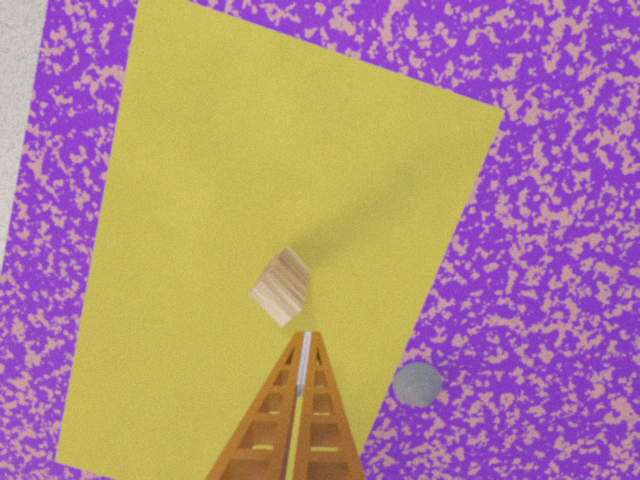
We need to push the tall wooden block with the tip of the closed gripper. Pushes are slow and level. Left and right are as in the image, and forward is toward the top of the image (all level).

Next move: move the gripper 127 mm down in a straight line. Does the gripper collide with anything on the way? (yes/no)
yes
